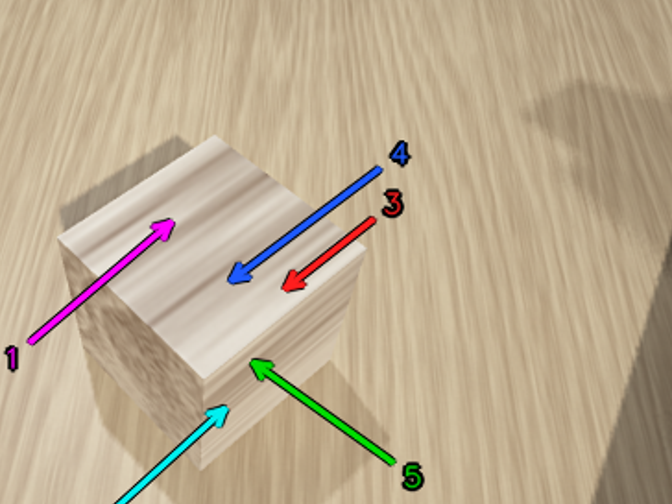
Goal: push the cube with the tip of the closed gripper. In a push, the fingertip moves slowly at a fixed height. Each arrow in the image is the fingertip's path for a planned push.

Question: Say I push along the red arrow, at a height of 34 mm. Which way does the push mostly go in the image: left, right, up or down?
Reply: left

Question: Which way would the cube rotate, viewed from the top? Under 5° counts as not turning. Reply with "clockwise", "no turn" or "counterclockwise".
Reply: clockwise
